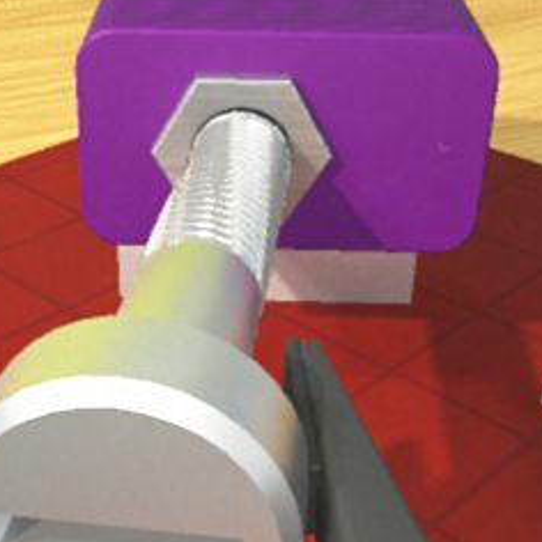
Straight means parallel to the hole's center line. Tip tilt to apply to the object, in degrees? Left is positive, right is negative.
+6°
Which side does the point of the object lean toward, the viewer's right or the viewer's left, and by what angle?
The viewer's right, 6°
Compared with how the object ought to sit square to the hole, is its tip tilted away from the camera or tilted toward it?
Away from the camera
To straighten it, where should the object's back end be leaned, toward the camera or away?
It should be leaned away from the camera.
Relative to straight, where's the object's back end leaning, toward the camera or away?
It's leaning toward the camera.
